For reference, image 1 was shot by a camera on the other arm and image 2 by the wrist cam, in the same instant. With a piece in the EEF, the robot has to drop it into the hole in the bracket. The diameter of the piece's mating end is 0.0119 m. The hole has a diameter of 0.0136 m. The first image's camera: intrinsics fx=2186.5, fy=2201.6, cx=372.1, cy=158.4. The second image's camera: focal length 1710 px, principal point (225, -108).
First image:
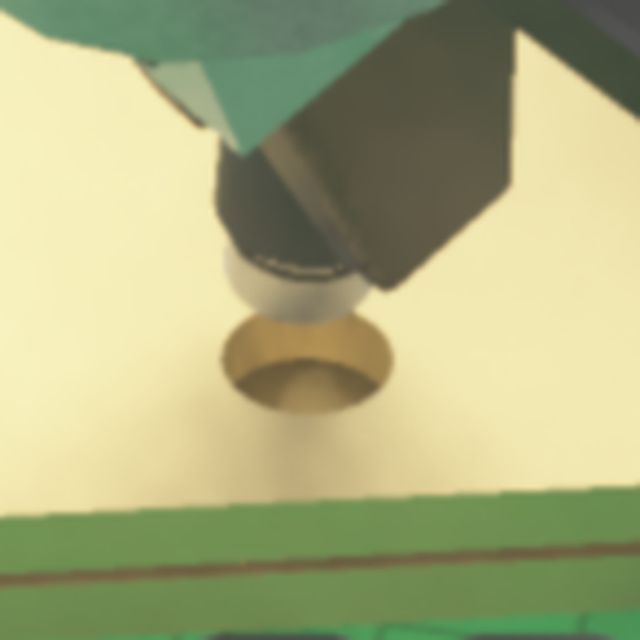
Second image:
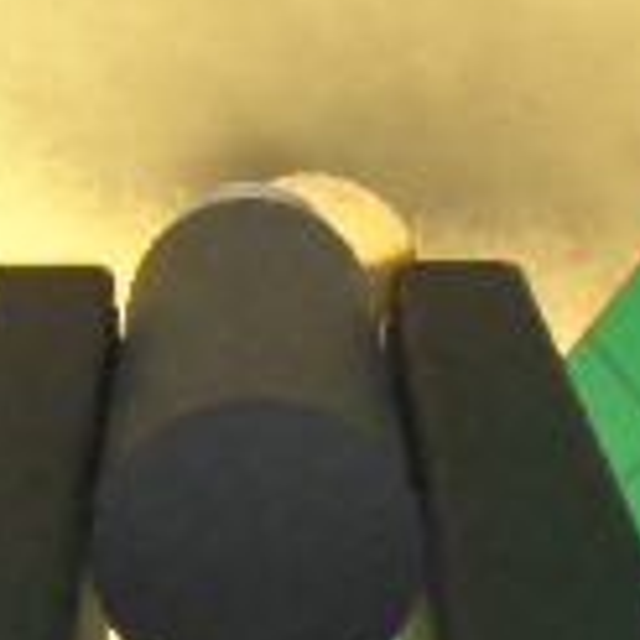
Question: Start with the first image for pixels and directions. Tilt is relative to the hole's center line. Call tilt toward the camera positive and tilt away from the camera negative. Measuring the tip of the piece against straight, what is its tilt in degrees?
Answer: -6°

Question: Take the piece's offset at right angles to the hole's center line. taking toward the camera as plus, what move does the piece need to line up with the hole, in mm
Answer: +4.1 mm
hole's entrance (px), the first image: (307, 356)
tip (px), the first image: (298, 273)
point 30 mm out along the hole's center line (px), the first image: (314, 24)
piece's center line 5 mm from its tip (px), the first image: (304, 225)
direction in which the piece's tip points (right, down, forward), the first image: [-0.11, 0.76, 0.64]
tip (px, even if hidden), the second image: (248, 271)
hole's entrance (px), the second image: (313, 275)
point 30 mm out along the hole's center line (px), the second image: (265, 510)
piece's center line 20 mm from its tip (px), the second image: (253, 419)
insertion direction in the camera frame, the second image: [0.13, -0.15, 0.98]
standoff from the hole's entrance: 0.49 cm
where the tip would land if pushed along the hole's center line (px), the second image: (257, 243)
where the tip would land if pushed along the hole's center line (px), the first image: (298, 323)

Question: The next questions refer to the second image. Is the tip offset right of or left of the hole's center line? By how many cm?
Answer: 0.40 cm left

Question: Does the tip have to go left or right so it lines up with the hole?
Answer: right
